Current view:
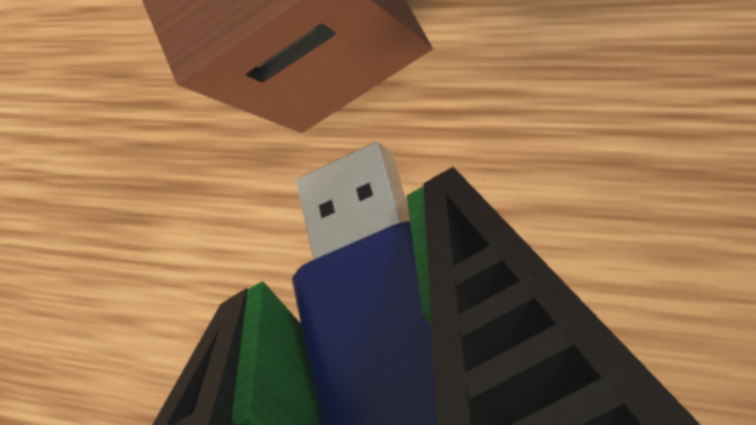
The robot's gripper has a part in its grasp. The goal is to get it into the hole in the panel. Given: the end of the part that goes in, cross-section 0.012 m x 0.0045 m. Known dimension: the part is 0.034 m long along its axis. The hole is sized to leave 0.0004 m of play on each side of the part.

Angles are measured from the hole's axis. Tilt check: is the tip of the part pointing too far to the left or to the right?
right
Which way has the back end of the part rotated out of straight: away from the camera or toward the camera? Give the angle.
Toward the camera, 9°
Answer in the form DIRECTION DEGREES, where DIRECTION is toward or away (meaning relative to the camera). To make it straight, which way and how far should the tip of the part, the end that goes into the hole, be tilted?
toward 9
